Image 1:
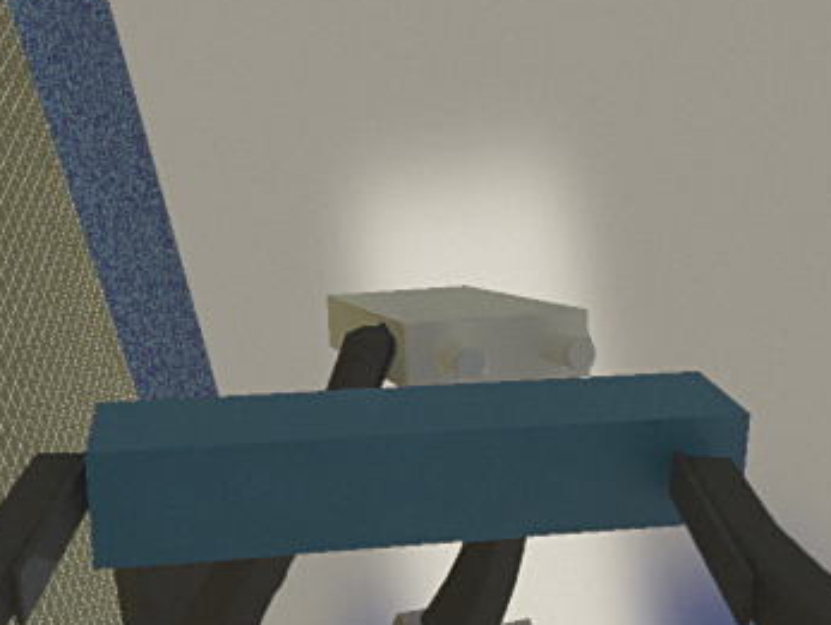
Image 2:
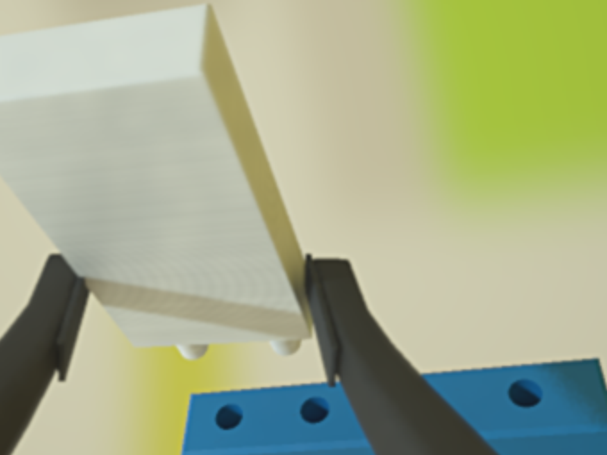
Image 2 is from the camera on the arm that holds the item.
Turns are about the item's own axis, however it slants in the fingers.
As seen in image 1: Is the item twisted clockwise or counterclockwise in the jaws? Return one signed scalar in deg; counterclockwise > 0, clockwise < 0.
4
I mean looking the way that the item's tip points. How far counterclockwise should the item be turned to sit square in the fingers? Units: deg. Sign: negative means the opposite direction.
4
